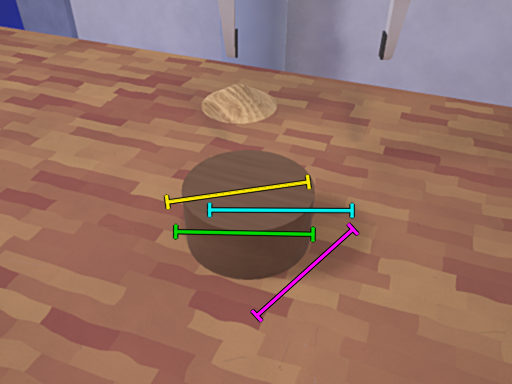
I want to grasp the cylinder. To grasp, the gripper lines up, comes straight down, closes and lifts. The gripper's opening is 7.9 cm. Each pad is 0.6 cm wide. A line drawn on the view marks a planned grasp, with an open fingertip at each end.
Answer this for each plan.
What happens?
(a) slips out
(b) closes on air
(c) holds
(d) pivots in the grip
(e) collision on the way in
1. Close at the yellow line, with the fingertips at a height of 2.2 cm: c
